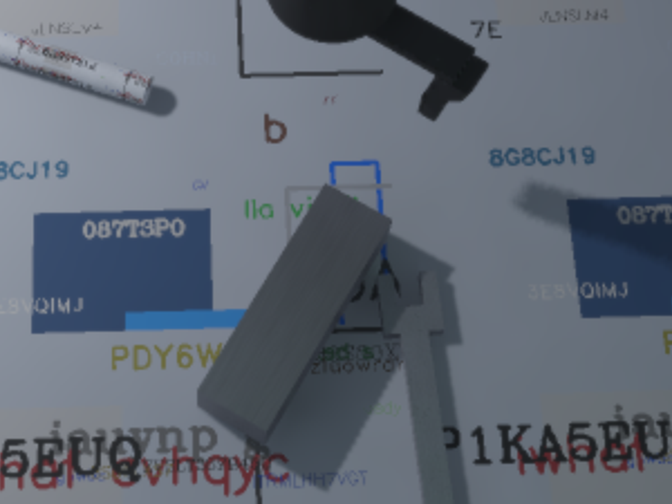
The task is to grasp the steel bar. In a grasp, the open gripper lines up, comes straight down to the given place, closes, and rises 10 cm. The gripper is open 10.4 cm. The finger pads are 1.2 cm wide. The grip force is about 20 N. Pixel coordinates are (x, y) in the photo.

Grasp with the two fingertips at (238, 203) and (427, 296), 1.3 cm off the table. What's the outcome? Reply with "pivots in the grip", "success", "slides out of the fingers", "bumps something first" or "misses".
pivots in the grip
